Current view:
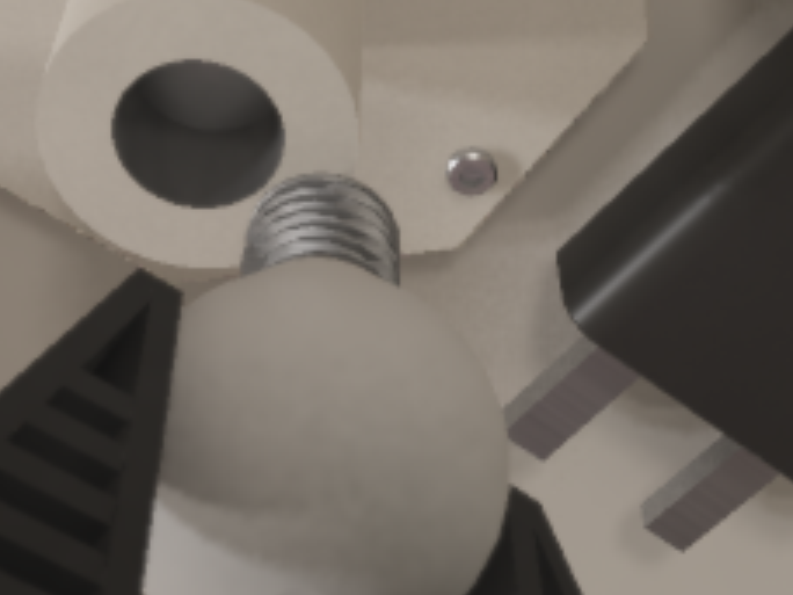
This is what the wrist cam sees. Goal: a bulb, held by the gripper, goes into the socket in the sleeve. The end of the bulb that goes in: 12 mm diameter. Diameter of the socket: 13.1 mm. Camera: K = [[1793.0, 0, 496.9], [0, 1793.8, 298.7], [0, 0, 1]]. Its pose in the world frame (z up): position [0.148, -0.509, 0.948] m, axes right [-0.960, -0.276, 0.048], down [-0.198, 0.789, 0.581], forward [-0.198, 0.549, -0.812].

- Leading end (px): [323, 234]
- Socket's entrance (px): [198, 136]
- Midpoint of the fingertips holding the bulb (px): [320, 422]
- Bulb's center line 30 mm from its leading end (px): [307, 495]
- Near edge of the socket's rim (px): [205, 60]
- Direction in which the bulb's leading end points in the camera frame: [-0.05, -0.58, 0.81]
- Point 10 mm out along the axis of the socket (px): [186, 207]
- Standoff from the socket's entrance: 3 mm
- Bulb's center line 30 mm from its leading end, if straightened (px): [308, 495]
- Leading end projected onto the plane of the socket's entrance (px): [324, 213]
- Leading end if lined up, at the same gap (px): [195, 156]
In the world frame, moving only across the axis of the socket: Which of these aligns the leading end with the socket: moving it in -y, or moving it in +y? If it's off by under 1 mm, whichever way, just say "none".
-y
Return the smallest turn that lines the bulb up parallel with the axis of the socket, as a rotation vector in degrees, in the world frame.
[0, 0, 0]
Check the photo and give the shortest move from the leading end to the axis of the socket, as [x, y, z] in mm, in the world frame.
[10.7, -4.5, 0.0]
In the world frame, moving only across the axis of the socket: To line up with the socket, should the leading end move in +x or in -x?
+x
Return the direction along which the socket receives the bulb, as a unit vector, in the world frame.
[0.00, 0.00, -1.00]
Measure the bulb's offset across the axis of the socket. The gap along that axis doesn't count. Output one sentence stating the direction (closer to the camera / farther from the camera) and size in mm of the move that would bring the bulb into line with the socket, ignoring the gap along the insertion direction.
Move it 6 mm closer to the camera.
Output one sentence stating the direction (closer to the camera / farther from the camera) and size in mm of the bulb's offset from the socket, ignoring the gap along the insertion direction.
The bulb is 6 mm farther from the camera.
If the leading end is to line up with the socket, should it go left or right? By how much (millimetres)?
Left, 10 mm
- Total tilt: 0 degrees
